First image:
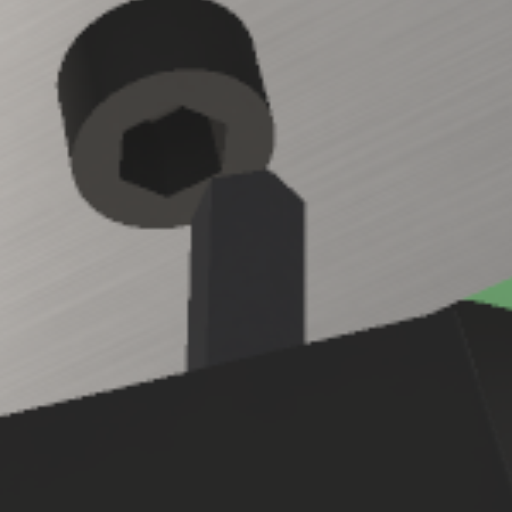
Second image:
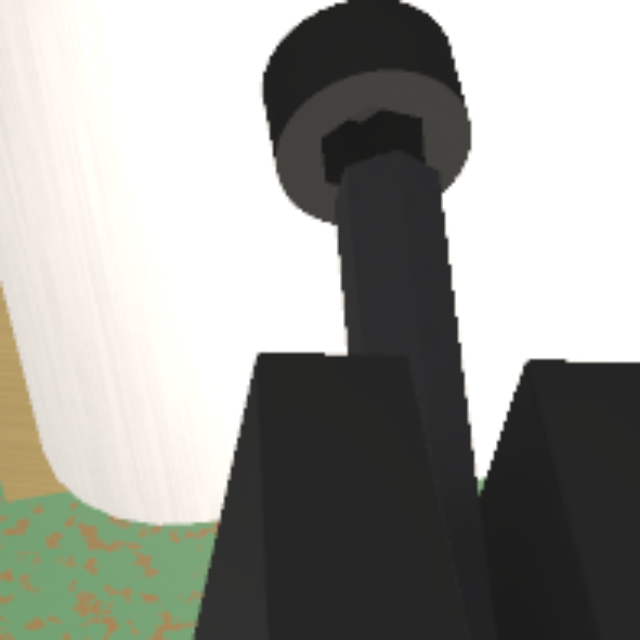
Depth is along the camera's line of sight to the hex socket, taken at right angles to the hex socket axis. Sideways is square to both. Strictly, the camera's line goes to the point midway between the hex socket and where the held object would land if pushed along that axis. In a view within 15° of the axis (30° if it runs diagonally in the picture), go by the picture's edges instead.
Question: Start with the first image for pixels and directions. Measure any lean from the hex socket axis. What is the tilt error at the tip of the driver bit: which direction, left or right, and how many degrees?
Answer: Right, 9°

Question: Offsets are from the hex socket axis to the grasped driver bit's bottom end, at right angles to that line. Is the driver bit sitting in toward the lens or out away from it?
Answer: in

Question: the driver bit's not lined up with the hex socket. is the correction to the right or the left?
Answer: to the left

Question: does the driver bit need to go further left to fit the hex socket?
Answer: yes

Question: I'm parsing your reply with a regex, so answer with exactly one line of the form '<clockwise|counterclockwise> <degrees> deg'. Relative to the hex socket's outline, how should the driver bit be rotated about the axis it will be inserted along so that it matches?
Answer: counterclockwise 16 deg

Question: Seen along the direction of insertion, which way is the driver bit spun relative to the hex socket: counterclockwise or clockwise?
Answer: It's spun clockwise.

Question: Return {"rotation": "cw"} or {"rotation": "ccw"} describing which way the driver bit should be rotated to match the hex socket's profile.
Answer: {"rotation": "ccw"}
